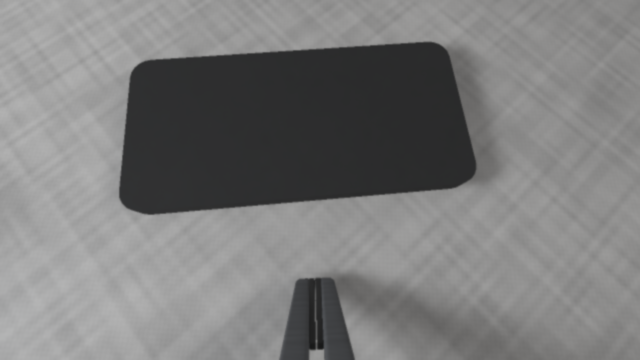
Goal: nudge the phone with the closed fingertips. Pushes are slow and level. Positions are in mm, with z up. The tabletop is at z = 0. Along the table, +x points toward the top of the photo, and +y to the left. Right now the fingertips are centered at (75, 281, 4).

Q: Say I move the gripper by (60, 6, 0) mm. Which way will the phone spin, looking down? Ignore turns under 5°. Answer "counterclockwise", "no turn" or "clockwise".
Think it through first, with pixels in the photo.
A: The push goes from (315, 281) to (302, 149).
In the photo, it goes mostly up.
The center of mass is at (297, 122).
The push's line passes through the center of mass.
Pushing up, through the center of mass, slides it with almost no turn.
Answer: no turn

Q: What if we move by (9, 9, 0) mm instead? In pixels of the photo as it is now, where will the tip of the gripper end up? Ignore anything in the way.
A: (295, 259)
